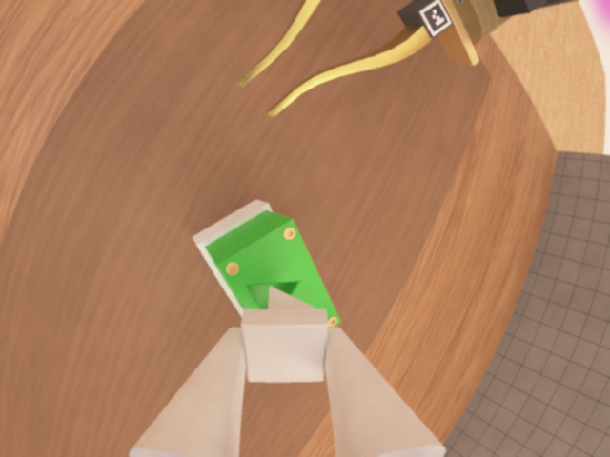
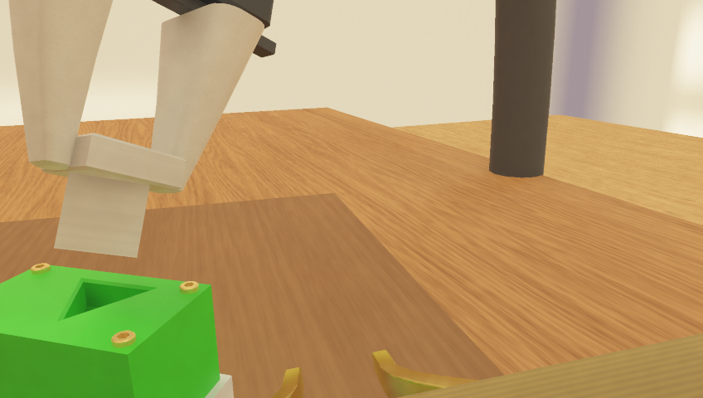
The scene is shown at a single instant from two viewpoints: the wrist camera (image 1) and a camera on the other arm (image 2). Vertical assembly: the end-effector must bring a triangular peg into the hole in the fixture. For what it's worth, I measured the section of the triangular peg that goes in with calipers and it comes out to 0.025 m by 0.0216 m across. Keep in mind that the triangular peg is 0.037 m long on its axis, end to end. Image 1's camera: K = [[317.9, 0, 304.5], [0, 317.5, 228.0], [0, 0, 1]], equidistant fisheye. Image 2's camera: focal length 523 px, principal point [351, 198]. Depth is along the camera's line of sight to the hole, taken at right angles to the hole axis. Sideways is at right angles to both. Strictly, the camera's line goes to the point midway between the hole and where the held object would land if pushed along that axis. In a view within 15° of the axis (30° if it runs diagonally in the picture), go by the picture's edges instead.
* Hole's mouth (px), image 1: [274, 298]
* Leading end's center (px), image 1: [284, 306]
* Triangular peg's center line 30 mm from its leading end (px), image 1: [285, 346]
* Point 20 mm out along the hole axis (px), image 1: [289, 313]
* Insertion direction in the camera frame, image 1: [-0.46, -0.17, 0.87]
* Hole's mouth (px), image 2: [100, 294]
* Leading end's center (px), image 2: [98, 252]
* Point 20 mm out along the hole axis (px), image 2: [91, 241]
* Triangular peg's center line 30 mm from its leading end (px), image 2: [114, 167]
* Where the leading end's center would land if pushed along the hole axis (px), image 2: [105, 295]
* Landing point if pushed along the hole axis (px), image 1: [272, 295]
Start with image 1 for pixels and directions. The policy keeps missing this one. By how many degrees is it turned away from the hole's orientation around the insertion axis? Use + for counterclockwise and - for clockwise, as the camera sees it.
-24°
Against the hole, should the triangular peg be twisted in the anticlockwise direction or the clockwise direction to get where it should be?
anticlockwise
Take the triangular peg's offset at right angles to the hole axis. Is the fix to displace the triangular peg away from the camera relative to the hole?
Yes
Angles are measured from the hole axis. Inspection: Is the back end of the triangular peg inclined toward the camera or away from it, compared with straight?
The back end is inclined 7° toward the camera.
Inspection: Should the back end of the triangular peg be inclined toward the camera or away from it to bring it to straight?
The back end should be inclined 7° away from the camera.
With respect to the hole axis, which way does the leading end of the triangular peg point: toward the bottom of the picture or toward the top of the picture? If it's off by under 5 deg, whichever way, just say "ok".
Up
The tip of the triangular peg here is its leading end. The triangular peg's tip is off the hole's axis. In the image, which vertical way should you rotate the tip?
Down
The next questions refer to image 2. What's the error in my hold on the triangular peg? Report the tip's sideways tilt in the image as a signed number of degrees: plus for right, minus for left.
-18°
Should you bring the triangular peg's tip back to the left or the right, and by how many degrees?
The right, 18°
